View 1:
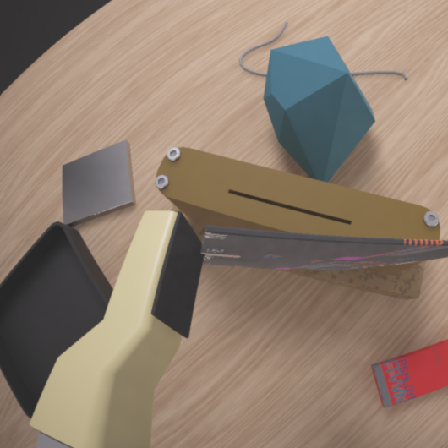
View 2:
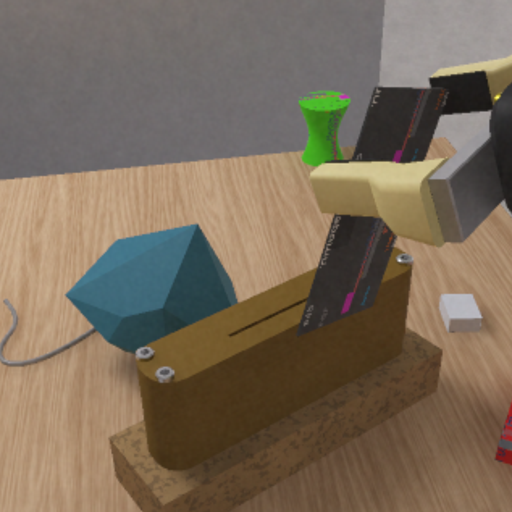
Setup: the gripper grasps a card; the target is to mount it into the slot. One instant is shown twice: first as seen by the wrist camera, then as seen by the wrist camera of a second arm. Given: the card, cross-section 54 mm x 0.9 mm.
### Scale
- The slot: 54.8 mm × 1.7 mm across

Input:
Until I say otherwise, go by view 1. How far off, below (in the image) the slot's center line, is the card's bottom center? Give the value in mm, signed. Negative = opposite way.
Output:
27.3
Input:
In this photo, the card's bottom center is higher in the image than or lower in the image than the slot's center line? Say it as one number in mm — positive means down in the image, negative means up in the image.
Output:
27.3
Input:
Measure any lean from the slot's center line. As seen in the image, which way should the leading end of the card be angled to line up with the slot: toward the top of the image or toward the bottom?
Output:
bottom
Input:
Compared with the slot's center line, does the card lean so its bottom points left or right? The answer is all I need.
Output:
Left
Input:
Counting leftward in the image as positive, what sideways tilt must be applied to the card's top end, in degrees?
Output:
19°
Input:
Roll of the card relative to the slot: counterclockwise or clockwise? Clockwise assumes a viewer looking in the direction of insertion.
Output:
Counterclockwise
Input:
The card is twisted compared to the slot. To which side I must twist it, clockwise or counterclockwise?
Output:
Clockwise
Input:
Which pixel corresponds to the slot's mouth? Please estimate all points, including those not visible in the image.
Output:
x=288, y=206
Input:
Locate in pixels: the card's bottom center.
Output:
x=270, y=267
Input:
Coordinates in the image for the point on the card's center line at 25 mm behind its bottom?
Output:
x=288, y=264
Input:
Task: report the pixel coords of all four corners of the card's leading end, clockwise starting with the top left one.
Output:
x=202, y=261, x=334, y=268, x=334, y=270, x=202, y=264
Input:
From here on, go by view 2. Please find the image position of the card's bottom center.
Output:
x=336, y=320
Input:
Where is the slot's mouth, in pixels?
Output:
x=284, y=309
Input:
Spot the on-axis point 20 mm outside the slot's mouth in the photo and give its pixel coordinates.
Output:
x=284, y=268
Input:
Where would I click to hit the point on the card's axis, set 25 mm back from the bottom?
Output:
x=357, y=258
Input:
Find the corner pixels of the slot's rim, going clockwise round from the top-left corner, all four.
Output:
x=229, y=334, x=334, y=284, x=337, y=286, x=231, y=336
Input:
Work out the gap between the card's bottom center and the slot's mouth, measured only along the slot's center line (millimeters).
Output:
10.4
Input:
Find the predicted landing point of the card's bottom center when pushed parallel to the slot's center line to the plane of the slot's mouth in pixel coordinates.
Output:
x=335, y=342
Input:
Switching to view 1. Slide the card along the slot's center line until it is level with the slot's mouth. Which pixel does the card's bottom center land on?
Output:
x=273, y=271
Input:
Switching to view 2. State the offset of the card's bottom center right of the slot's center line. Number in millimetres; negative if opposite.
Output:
19.6
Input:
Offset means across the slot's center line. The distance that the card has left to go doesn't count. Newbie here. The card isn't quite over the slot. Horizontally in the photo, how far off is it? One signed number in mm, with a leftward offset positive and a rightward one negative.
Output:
-19.6 mm
